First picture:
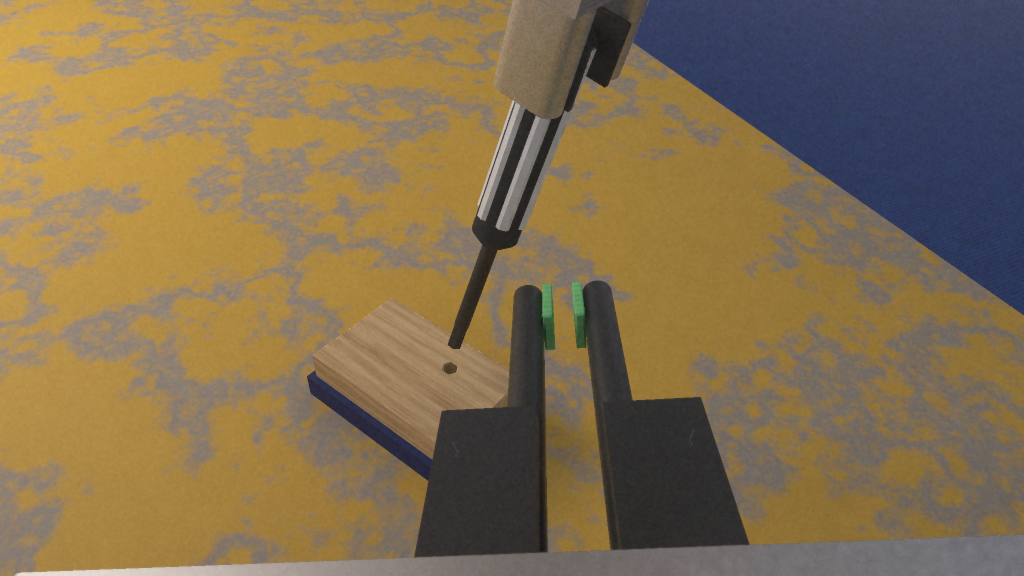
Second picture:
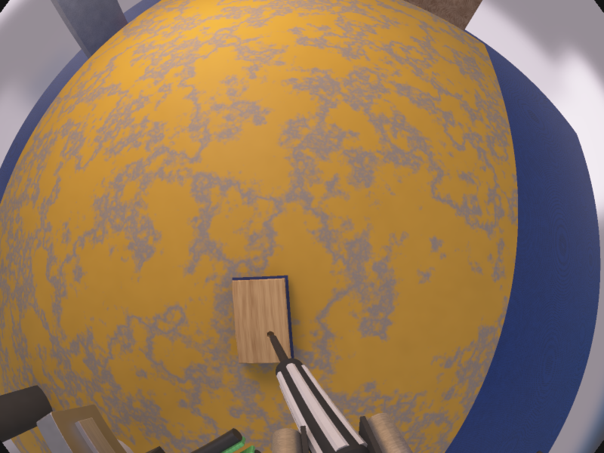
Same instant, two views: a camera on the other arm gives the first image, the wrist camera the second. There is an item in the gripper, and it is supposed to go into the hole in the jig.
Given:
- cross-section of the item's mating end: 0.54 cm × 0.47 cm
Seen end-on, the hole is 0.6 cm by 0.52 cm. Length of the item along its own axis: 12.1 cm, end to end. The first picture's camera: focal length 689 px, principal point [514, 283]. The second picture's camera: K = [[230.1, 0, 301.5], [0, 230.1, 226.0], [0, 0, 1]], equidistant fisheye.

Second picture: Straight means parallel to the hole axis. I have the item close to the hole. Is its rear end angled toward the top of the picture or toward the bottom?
Bottom
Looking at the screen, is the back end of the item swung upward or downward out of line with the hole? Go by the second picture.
downward
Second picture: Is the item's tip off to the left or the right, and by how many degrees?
The left, 14°
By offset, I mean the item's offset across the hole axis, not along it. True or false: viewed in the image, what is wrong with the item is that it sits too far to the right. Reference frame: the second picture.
True
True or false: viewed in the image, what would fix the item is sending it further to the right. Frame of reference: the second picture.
False
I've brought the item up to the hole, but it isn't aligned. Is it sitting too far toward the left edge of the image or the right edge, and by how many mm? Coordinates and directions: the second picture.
The right edge, 2 mm
